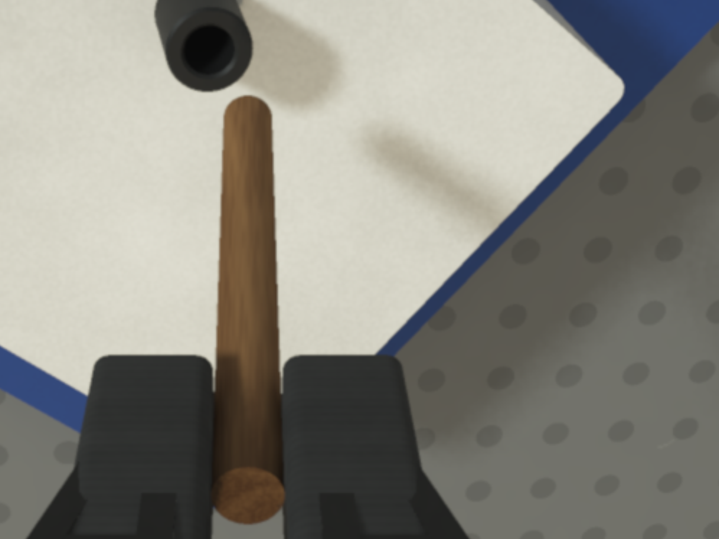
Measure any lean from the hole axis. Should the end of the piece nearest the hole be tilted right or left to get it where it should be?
left

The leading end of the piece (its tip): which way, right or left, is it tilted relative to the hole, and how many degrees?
Right, 8°

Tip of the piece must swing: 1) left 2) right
1

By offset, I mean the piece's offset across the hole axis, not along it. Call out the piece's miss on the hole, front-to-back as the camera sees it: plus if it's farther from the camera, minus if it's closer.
+6.9 mm

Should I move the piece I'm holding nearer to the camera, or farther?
I should move it nearer.

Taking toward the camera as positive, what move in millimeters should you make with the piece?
6.9 mm

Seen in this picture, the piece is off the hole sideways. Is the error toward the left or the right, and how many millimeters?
Toward the right, 1.6 mm

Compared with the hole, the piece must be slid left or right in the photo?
Left

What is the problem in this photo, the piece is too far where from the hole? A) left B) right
B
